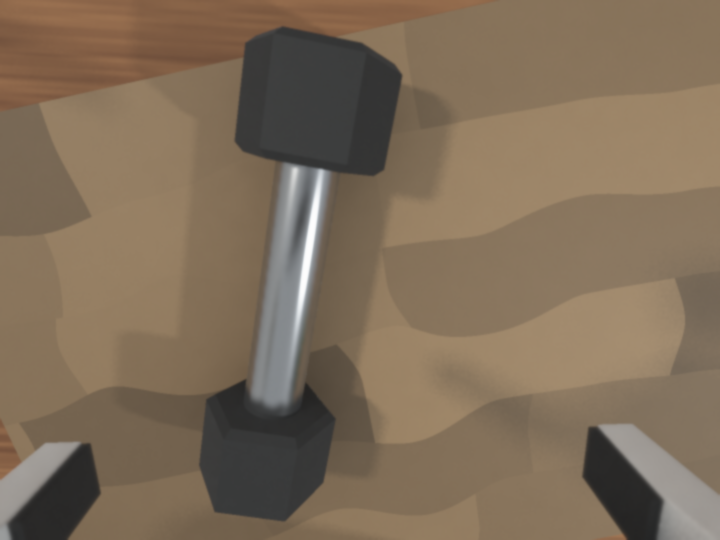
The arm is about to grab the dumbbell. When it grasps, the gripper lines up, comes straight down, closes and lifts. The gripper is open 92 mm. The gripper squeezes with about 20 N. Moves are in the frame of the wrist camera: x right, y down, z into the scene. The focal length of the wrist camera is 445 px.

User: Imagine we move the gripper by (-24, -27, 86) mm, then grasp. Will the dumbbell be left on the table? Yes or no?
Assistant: Yes
